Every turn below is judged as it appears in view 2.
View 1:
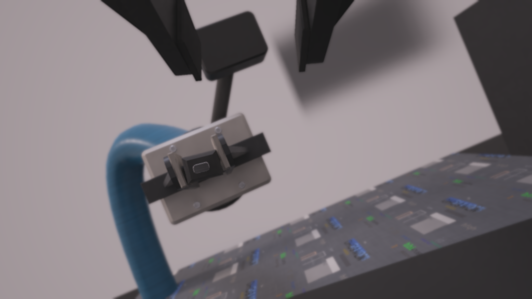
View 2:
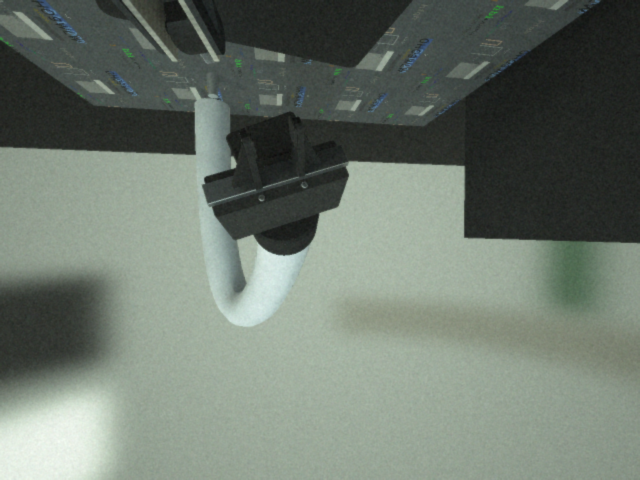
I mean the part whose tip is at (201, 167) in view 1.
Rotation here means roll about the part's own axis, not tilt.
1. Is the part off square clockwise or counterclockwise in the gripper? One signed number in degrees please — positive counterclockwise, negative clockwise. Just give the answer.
8.7
